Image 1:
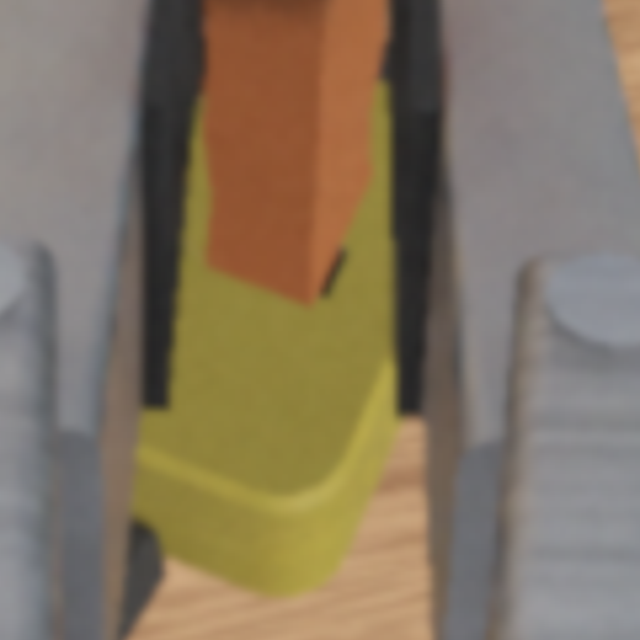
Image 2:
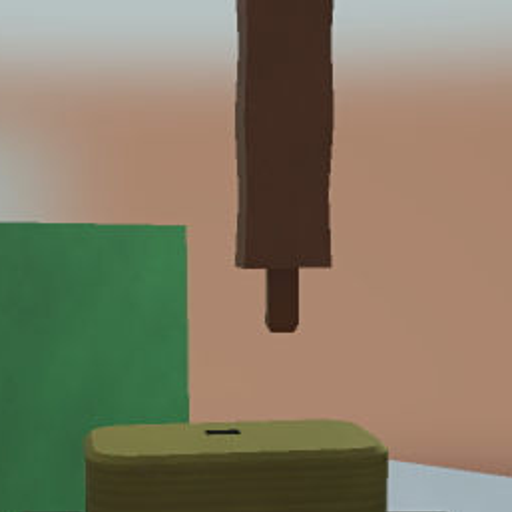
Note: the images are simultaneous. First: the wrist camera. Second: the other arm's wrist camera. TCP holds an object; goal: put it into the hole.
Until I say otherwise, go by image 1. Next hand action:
Move the object 2 mm right and 7 mm farther from the camera. Then push it straight in.
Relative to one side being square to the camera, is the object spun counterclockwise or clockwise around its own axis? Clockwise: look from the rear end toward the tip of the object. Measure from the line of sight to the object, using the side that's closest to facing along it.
Clockwise
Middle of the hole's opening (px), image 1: [319, 266]
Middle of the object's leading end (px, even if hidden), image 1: [287, 276]
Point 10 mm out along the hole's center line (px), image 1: [323, 197]
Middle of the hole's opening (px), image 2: [222, 432]
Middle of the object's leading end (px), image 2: [281, 332]
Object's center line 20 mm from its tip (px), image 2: [283, 155]
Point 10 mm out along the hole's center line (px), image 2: [222, 348]
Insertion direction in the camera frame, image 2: [0.01, 0.97, 0.23]
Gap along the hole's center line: 12 mm
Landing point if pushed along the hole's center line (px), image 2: [281, 429]
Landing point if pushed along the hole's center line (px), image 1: [285, 354]
